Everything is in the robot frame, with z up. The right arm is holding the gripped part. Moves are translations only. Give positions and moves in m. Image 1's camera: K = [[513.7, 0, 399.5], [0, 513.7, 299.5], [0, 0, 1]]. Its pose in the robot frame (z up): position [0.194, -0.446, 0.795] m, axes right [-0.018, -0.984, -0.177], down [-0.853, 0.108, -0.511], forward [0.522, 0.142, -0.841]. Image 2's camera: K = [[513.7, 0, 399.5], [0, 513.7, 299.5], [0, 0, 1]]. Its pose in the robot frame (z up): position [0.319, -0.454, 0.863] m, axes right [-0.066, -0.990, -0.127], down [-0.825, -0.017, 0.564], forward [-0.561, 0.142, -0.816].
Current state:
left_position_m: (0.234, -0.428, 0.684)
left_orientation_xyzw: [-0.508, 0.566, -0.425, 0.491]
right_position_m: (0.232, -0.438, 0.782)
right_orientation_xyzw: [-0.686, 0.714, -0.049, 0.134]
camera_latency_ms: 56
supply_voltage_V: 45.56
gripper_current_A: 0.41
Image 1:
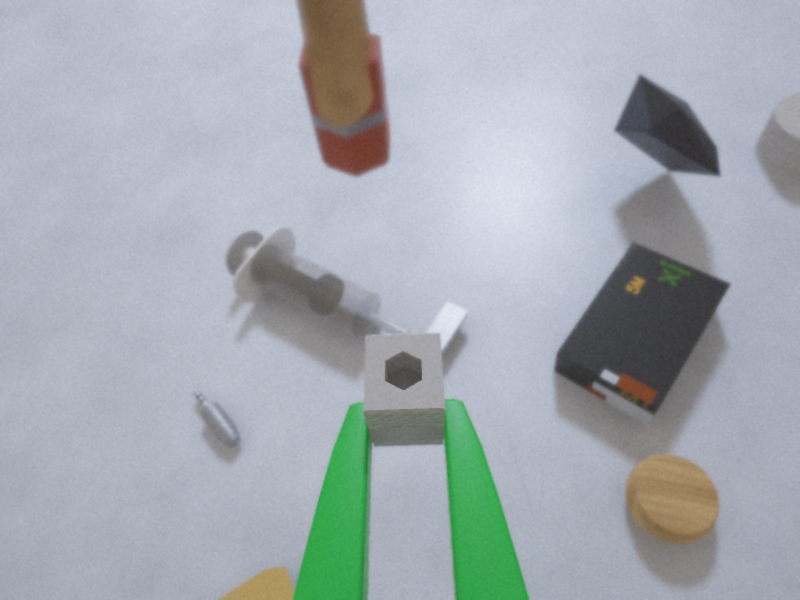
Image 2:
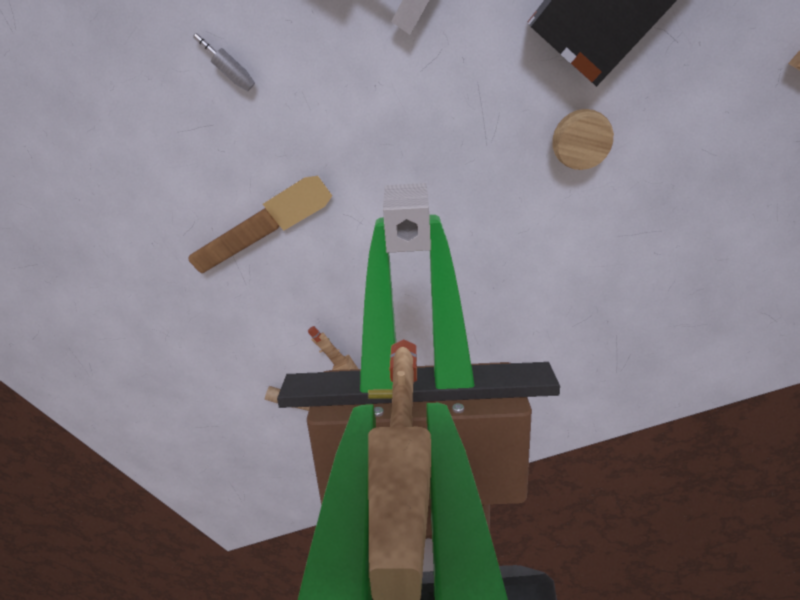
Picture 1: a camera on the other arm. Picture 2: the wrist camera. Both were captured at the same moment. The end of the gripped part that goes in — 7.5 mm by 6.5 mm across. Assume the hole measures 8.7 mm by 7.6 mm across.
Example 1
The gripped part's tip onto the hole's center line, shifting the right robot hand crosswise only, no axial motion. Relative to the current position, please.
(0.005, -0.002, 0.000)

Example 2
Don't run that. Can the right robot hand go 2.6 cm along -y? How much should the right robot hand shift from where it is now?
(0.000, -0.026, 0.000)
